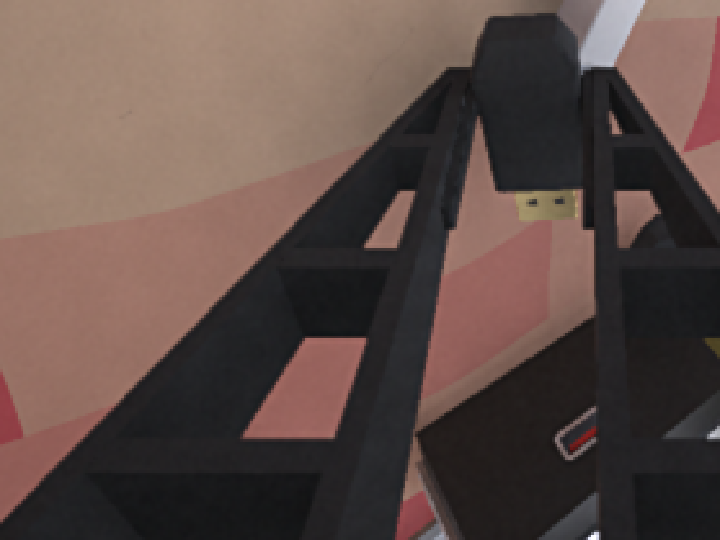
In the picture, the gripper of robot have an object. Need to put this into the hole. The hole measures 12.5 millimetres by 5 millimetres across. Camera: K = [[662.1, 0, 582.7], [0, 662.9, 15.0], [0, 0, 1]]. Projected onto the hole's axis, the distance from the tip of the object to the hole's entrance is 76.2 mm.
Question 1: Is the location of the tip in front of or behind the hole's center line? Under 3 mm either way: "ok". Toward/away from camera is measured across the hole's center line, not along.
Behind

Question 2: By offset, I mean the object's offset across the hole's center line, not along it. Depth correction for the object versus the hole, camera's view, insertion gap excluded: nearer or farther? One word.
nearer

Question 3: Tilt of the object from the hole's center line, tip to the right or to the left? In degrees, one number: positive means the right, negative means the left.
+4

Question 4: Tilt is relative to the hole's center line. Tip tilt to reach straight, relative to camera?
3° toward the camera.

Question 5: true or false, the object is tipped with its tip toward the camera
false

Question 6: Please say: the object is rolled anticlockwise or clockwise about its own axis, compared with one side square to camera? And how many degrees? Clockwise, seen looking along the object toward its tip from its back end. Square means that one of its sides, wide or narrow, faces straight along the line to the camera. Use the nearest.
Clockwise, 9 degrees

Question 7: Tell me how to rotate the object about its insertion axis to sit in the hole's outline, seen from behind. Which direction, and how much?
Counterclockwise, 35 degrees

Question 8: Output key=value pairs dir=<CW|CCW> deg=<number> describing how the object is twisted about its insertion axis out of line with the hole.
dir=CW deg=35

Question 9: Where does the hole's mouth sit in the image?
(583, 432)

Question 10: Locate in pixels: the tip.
(549, 211)

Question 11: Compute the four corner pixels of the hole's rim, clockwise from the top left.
(558, 438), (597, 409), (609, 425), (569, 456)

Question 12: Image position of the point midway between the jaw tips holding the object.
(532, 77)

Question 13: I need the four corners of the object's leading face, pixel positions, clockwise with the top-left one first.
(520, 203), (578, 200), (578, 219), (518, 221)

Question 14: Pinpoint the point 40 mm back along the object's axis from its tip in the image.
(525, 58)

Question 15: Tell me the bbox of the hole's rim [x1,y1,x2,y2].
[558, 409, 609, 456]

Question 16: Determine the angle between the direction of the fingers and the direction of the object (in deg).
87 degrees

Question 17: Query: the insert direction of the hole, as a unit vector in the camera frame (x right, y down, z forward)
[0.00, 0.84, 0.54]

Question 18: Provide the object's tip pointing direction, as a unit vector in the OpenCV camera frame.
[0.07, 0.81, 0.58]

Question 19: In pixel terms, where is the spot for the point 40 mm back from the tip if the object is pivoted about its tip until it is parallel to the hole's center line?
(542, 51)

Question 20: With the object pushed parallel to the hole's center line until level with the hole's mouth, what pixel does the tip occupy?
(557, 406)

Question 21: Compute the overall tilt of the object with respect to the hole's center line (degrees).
5 degrees
